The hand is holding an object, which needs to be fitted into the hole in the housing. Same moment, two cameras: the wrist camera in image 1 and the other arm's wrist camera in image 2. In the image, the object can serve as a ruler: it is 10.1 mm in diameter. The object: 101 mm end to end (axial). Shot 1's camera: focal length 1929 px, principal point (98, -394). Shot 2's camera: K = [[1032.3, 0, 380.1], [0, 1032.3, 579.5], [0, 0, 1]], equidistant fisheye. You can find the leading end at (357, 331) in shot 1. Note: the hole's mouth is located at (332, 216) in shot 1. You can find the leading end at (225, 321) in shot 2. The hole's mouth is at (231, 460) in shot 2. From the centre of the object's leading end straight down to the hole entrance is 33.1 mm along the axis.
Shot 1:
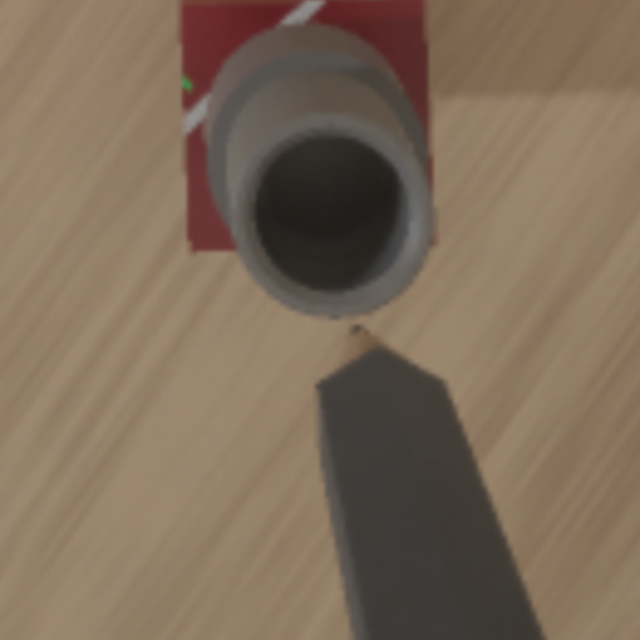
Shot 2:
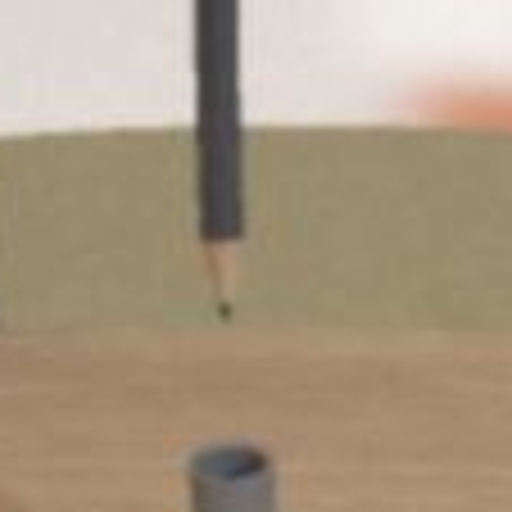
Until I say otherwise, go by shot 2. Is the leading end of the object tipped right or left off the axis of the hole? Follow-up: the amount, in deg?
0.1 degrees right
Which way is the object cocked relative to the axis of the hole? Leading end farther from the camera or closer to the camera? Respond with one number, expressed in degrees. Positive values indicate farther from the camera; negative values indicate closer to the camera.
-0.2
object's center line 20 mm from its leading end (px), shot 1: (384, 429)
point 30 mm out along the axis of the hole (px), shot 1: (361, 318)
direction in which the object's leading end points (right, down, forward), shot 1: [0.04, 0.05, 1.00]
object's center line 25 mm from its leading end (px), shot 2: (221, 203)
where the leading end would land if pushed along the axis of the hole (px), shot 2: (232, 461)
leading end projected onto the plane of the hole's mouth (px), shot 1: (326, 216)
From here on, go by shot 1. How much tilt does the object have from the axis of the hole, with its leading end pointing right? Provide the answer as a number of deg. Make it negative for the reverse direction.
-0.2
